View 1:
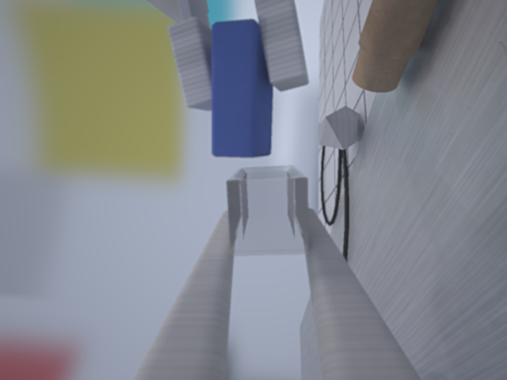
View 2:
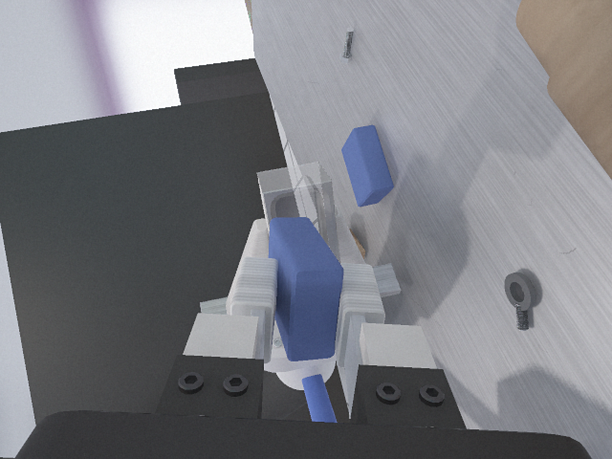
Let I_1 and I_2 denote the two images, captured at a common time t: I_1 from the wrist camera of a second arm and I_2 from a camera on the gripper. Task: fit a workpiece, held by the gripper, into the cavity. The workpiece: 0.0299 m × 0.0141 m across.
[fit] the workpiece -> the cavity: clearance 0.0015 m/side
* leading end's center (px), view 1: (244, 156)
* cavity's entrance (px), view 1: (266, 171)
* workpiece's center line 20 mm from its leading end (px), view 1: (245, 97)
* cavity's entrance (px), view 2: (305, 238)
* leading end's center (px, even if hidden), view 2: (287, 256)
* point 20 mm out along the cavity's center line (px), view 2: (315, 265)
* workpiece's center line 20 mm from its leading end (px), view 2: (300, 283)
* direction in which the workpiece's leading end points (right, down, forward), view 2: [-0.24, -0.37, 0.90]
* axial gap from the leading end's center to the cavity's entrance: 5.9 mm
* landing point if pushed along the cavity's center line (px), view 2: (285, 249)
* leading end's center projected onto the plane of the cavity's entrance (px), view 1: (245, 172)

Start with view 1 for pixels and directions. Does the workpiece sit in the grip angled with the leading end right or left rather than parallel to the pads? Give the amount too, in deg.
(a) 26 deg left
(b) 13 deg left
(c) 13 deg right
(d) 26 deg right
b

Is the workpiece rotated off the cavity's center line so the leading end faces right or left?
left

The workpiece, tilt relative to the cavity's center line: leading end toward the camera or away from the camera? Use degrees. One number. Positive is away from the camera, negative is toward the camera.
-2

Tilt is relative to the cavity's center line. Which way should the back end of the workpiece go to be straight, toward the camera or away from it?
Toward the camera, by 2°.

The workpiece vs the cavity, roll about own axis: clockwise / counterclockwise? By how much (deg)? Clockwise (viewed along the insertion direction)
12 deg clockwise

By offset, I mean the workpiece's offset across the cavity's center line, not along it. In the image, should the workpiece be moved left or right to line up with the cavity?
Right

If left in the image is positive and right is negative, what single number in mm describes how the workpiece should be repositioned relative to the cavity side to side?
-7.6 mm

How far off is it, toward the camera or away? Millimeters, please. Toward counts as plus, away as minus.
+2.4 mm

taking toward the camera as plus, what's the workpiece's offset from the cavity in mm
+2.4 mm

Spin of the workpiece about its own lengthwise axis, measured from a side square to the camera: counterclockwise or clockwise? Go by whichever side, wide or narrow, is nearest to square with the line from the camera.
clockwise

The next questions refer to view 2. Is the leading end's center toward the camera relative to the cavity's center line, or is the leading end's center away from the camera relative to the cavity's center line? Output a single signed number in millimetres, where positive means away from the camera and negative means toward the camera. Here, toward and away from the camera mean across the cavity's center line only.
1.4

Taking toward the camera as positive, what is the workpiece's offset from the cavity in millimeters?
-1.4 mm
